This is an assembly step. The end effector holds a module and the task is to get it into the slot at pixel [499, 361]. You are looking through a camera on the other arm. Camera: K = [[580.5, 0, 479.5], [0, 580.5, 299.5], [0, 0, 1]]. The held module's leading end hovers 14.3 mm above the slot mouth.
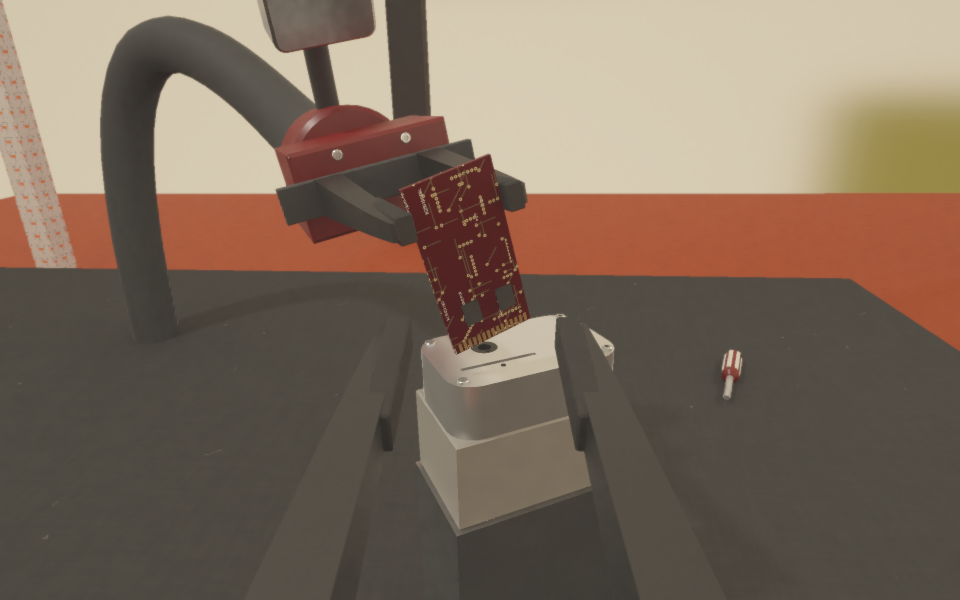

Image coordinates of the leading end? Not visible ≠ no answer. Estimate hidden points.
(493, 335)

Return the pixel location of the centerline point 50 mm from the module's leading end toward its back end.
(459, 219)

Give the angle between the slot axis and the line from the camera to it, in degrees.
63°

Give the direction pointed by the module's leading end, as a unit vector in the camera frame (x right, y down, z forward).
[0.24, 0.82, 0.52]

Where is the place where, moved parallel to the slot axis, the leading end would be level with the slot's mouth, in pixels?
(493, 369)

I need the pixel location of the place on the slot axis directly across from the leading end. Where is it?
(498, 328)

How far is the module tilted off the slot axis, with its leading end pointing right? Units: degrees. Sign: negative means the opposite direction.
13

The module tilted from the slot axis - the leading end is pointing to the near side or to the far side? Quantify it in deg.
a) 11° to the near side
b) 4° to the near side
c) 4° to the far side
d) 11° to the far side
d

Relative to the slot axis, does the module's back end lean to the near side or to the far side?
near side

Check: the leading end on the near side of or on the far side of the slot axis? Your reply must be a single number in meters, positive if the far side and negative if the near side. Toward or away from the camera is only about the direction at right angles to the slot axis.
-0.0065

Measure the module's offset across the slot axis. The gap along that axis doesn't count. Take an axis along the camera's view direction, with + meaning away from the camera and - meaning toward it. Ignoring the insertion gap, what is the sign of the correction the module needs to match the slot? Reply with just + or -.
+

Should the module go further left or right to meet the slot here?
right
